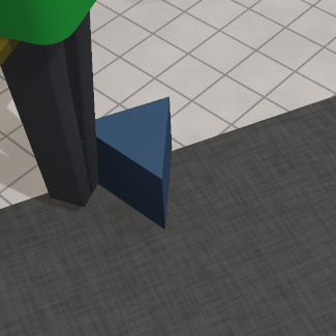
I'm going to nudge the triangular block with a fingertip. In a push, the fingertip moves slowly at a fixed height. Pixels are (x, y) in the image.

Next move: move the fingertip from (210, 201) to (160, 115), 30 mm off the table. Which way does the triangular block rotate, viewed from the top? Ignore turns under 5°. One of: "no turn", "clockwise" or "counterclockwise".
counterclockwise
